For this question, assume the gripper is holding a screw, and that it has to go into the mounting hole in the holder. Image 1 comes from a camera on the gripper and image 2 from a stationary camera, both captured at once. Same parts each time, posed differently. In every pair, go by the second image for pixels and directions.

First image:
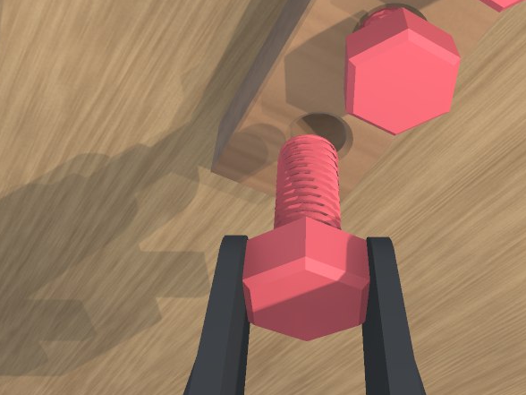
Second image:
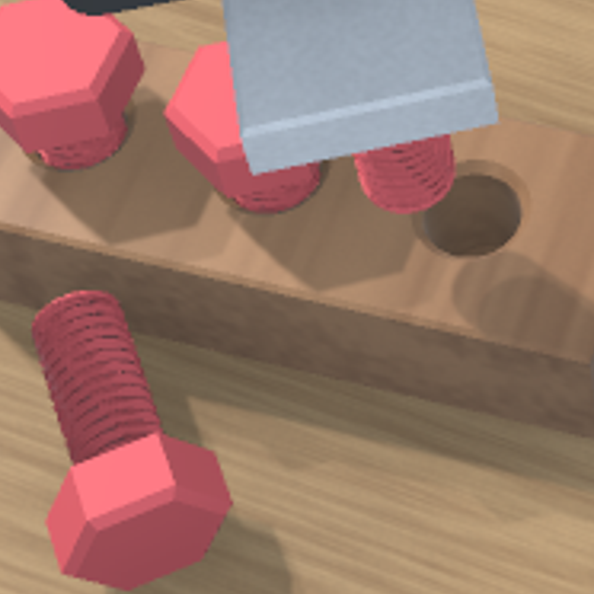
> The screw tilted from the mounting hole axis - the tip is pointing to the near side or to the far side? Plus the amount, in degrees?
Far side, 1°

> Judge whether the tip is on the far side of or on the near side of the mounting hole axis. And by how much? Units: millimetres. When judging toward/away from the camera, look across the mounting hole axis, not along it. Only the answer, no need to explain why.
Near side, 2.4 mm
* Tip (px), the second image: (408, 175)
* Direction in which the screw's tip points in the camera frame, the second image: [0.02, 0.64, 0.77]

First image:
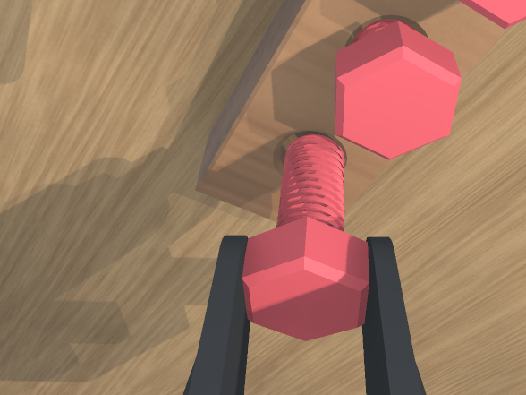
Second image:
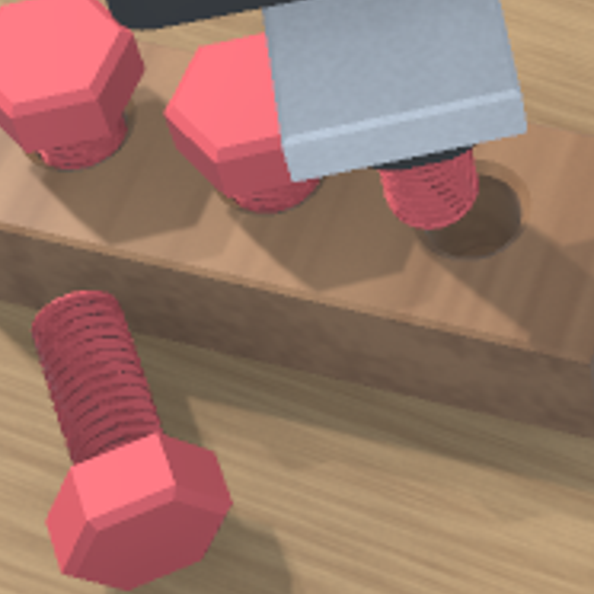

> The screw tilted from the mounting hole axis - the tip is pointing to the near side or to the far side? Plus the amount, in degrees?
Far side, 2°
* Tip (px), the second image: (432, 191)
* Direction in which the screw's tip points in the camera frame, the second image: [0.01, 0.62, 0.78]

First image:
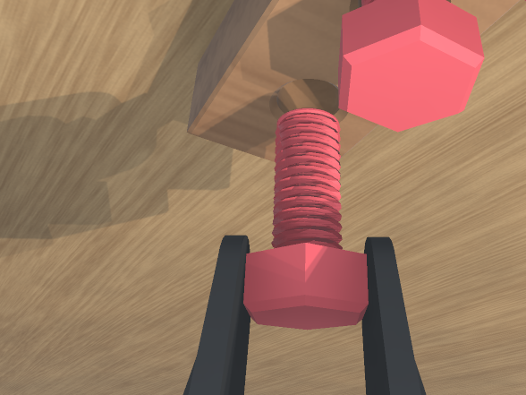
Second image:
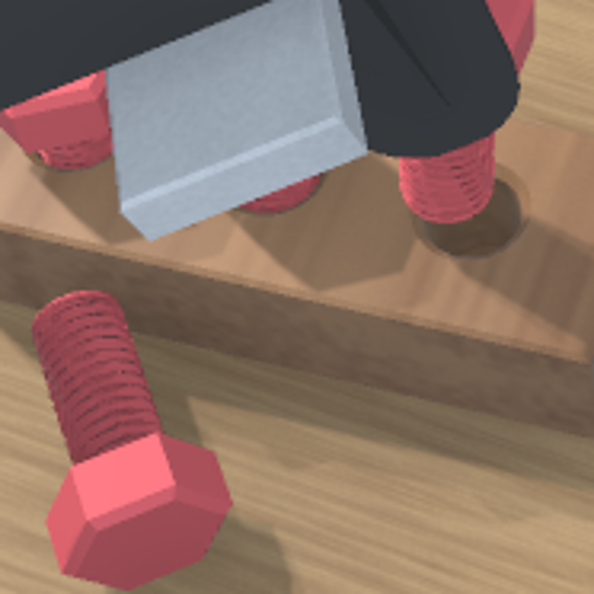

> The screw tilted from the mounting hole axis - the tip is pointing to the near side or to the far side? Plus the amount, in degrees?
Near side, 1°

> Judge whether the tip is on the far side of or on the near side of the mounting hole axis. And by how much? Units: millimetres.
Near side, 0.2 mm
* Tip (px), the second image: (447, 187)
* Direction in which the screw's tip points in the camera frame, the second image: [-0.08, 0.67, 0.73]

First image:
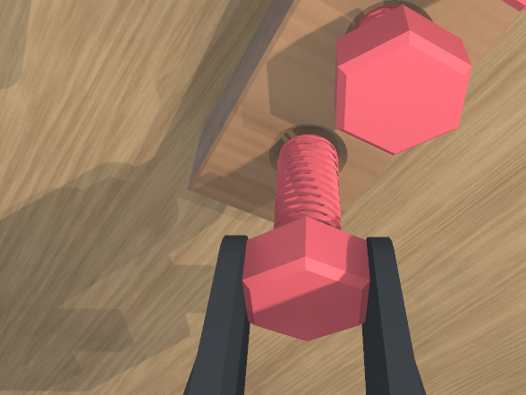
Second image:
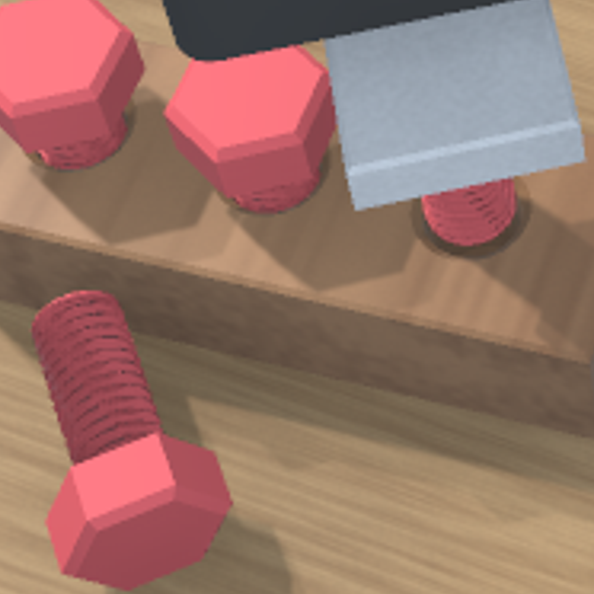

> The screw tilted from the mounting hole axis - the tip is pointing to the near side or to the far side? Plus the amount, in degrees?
0°

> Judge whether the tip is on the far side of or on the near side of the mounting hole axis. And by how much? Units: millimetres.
0.0 mm
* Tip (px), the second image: (471, 208)
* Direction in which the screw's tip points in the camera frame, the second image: [0.02, 0.65, 0.76]

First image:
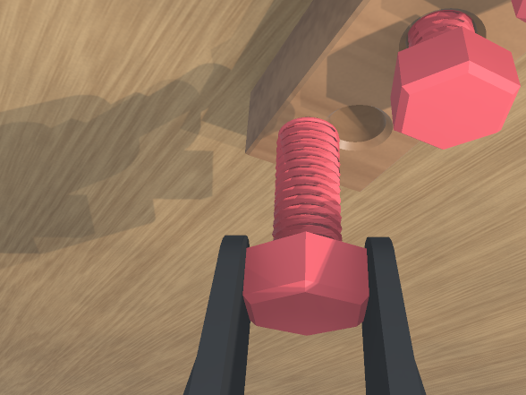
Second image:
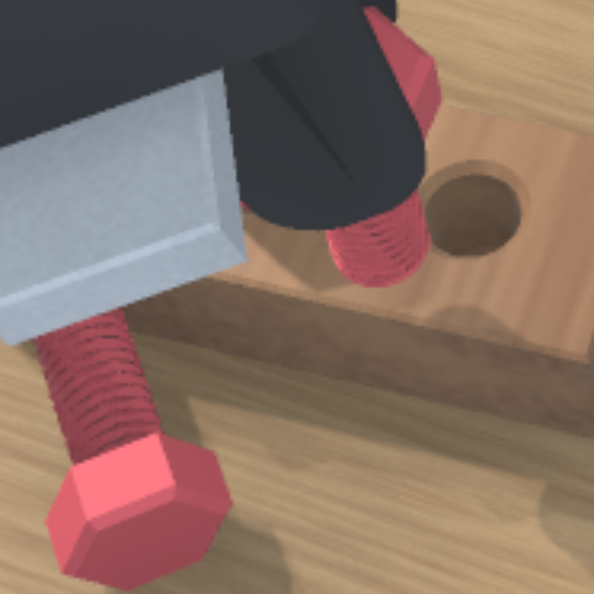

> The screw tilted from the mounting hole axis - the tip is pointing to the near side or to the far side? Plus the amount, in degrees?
0°

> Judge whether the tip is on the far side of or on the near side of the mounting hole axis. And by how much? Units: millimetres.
Near side, 10.4 mm
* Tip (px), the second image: (381, 248)
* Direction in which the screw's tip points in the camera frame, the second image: [0.02, 0.65, 0.76]
